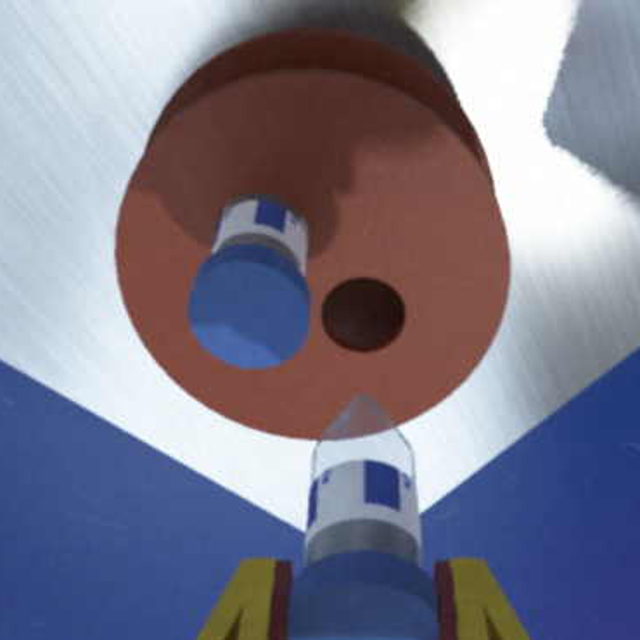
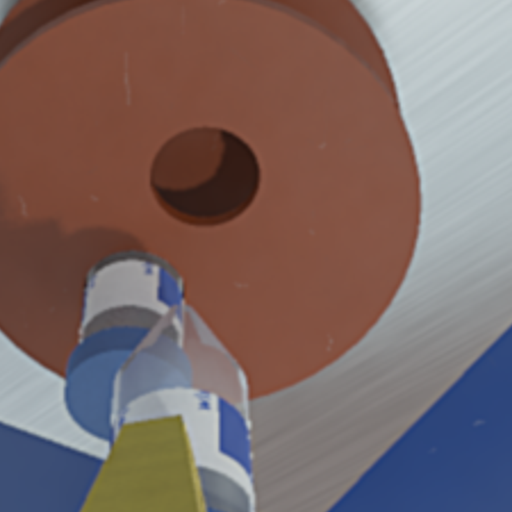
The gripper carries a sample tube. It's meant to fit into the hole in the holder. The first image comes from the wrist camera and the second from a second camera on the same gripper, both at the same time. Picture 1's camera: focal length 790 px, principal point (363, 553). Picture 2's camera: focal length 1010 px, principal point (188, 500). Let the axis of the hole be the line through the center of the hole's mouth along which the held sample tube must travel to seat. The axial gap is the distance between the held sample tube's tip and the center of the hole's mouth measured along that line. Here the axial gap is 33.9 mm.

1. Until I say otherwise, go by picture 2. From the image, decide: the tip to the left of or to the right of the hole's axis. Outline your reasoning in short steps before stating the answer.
Tip at (181, 316), hole at (205, 178)
Gap along the axis ≈ 33.9 mm
Pushed straight in, it lands at (182, 183)
Its miss has a component of 23.2 px left
Scale that way ≈ 6.27 px/mm
Offset = 23.2 / 6.27 = 3.7 mm
Answer: left

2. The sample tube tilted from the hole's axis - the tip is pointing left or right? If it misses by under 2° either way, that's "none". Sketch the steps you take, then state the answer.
Tip at (181, 316)
10 mm back along its center line: (180, 364)
If it were straight, that would be at (180, 364)
The difference has a component of 0.0 px right
At about 7.63 px/mm, that's 0.0 / 7.63 = 0.0 mm
Its tail end leans asin(0.0 / 10) = 0° that way
Answer: none

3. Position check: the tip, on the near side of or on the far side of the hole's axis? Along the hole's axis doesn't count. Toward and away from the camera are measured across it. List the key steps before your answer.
Picture 2: tip at (181, 316), hole at (205, 178)
Picture 1: tip at (363, 403), hole at (363, 316)
Let g be the gap along the axis, d the offset away from picture 2's camera, and s the offset to the right in picture 2
s ≈ -3.7 mm
In picture 2 it looks 18.0 mm out along the axis: 0.51 g + 0.86 d + 0.02 s = 18.0
In picture 1 it looks 14.6 mm out along the axis: 0.53 g - 0.18 d + 0.83 s = 14.6
Solving: g = 33.7 mm, d = 1.0 mm
Answer: far side

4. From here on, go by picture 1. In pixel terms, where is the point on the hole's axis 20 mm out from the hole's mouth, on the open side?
(363, 374)

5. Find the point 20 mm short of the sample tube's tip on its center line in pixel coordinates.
(363, 482)

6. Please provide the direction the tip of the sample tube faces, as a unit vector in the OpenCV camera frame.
[0.00, -0.75, 0.66]

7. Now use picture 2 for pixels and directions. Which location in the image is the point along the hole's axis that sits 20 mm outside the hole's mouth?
(206, 252)

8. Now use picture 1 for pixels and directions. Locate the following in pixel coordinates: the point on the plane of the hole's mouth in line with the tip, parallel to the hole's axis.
(363, 299)
